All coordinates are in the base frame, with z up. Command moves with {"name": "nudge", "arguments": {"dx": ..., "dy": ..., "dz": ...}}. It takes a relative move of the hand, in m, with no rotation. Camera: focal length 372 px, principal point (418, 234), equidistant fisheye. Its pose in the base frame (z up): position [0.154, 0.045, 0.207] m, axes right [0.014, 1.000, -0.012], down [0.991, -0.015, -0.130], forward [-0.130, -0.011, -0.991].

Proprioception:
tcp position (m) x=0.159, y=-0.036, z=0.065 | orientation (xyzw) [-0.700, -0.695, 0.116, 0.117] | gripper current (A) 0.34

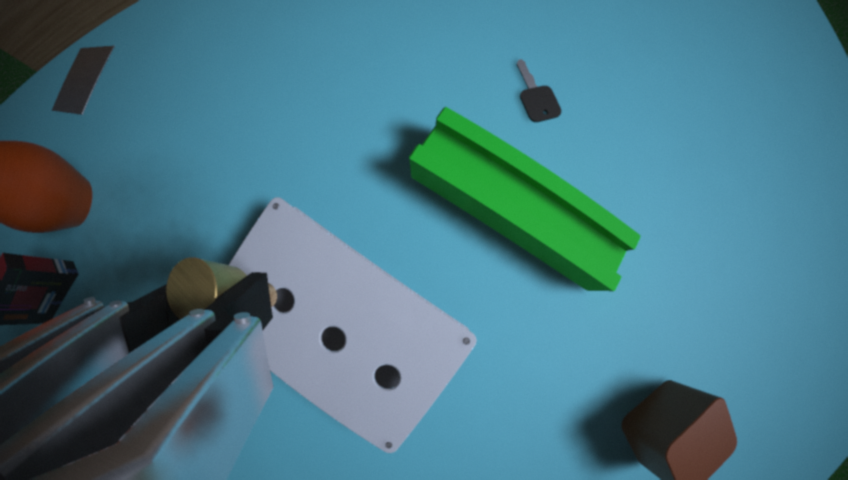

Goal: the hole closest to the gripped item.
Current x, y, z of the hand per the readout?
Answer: x=0.159, y=-0.036, z=0.065

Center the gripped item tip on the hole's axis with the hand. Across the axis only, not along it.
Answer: {"name": "nudge", "arguments": {"dx": 0.003, "dy": 0.000, "dz": 0.000}}

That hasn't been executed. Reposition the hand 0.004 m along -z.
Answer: {"name": "nudge", "arguments": {"dx": 0.000, "dy": 0.000, "dz": -0.004}}
